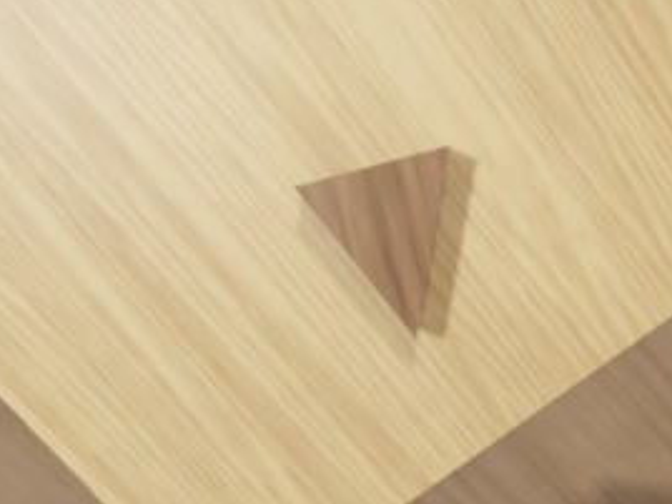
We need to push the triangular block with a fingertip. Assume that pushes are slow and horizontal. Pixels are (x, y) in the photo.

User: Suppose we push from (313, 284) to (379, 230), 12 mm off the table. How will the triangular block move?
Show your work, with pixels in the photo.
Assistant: In the photo, it goes mostly right.
The center of mass is at (387, 223).
The push's line passes through the center of mass.
Pushing right, through the center of mass, slides it with almost no turn.
Answer: It slides along with almost no turn.
